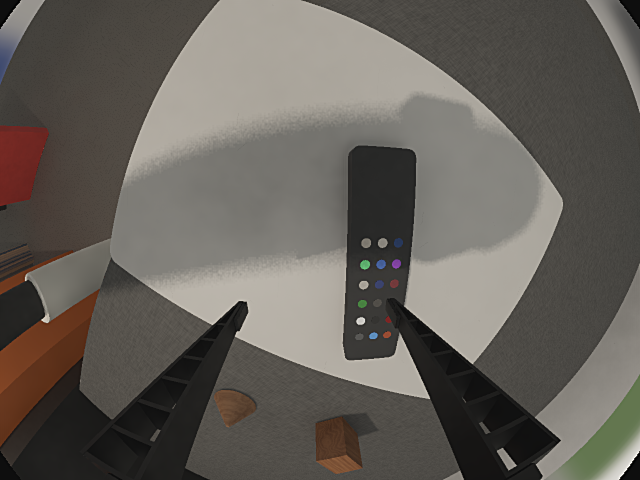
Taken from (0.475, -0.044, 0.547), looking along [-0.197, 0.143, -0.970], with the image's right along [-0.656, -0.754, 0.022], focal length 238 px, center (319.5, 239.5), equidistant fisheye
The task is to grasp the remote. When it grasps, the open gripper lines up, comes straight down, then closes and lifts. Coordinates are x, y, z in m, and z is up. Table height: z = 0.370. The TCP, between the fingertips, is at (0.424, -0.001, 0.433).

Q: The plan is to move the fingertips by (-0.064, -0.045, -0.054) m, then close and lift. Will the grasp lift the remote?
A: No

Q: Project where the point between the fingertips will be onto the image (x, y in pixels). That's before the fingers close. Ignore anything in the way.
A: (408, 289)
